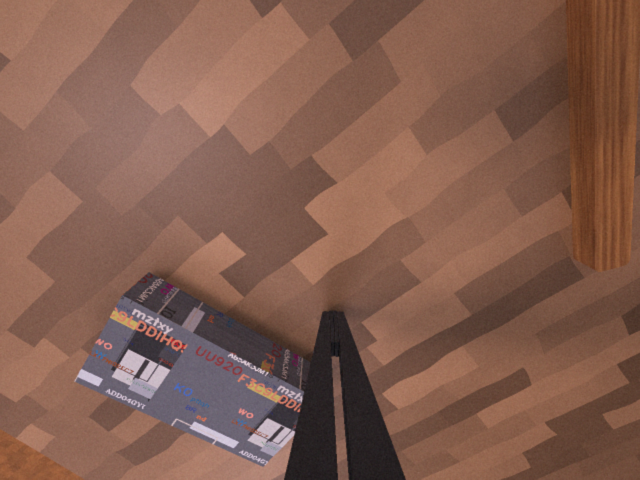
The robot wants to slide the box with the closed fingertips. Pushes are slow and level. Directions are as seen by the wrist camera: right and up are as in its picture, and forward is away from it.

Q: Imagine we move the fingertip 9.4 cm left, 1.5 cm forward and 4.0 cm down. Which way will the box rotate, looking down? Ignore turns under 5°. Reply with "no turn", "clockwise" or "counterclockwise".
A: no turn

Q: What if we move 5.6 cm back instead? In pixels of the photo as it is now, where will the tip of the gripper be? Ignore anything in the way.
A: (338, 349)
